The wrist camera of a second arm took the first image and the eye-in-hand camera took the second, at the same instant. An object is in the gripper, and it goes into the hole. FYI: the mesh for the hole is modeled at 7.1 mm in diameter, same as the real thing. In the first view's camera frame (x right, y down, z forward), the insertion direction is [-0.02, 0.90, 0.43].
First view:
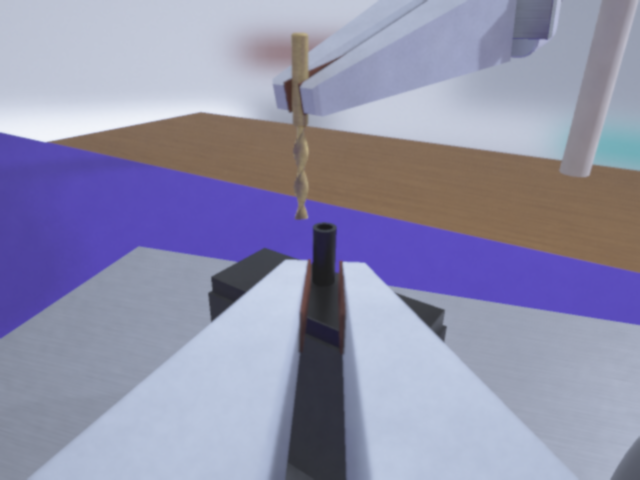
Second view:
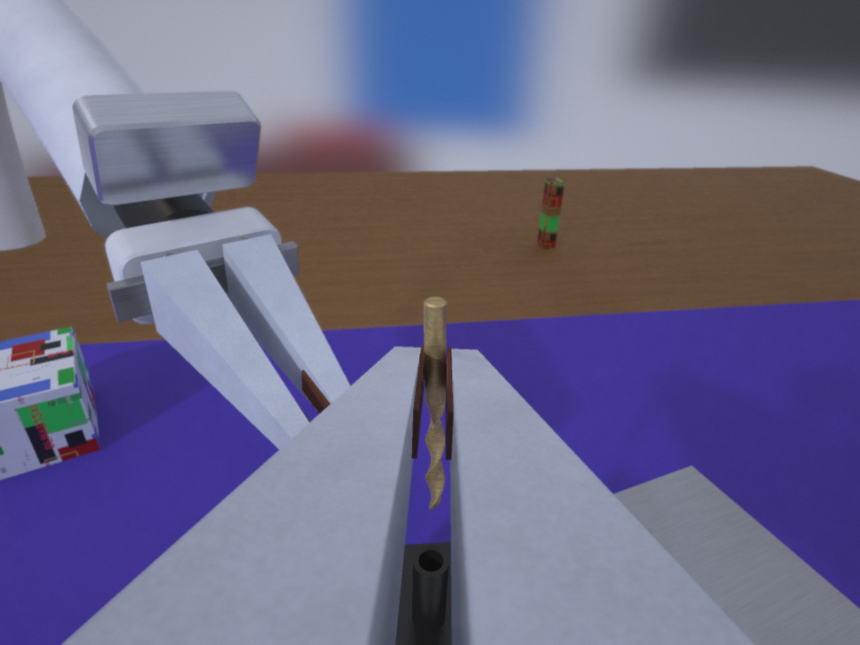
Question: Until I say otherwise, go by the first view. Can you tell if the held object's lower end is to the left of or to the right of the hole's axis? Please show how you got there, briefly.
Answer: Lower end at [301, 218], hole at [324, 226]
Gap along the axis ≈ 7.9 mm
Pushed straight in, it lands at [301, 236]
Its miss has a component of 23.4 px to the left
Scale that way ≈ 2.44 px/mm
Offset = 23.4 / 2.44 = 9.6 mm
Final answer: Left

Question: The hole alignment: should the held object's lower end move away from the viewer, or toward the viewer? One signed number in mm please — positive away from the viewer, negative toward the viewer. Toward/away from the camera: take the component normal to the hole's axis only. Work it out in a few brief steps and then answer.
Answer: The first view: lower end at [301, 218], hole at [324, 226]
The second view: lower end at [435, 502], hole at [430, 560]
Let g be the gap along the axis, d the offset away from the first view's camera, and s the offset to the right in the first view
s ≈ -9.6 mm
In the first view it looks 3.2 mm out along the axis: 0.92 g + 0.4 d + 0.01 s = 3.2
In the second view it looks 15.8 mm out along the axis: 0.6 g - 0.59 d - 0.54 s = 15.8
Solving: g = 7.9 mm, d = -10.0 mm
Final answer: 10.0

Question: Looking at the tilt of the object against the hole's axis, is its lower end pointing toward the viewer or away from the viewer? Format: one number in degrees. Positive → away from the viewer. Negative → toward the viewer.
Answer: 3

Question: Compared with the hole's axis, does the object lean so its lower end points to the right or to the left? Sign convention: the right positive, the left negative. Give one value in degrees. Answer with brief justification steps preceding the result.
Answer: Lower end at [301, 218]
50 mm back along its center line: [300, 85]
If it were straight, that would be at [301, 84]
The difference has a component of 0.7 px to the left
At about 2.93 px/mm, that's 0.7 / 2.93 = 0.2 mm
Its upper end leans asin(0.2 / 50) = 0° that way
Final answer: 0
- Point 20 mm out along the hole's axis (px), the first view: [325, 181]
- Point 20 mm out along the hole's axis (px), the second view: [433, 510]
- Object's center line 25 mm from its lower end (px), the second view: [435, 435]
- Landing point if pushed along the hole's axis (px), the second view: [434, 521]

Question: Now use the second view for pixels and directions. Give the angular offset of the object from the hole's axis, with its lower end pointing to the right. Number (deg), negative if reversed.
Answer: 2

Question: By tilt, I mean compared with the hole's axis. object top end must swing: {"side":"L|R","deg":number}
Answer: {"side":"R","deg":2}
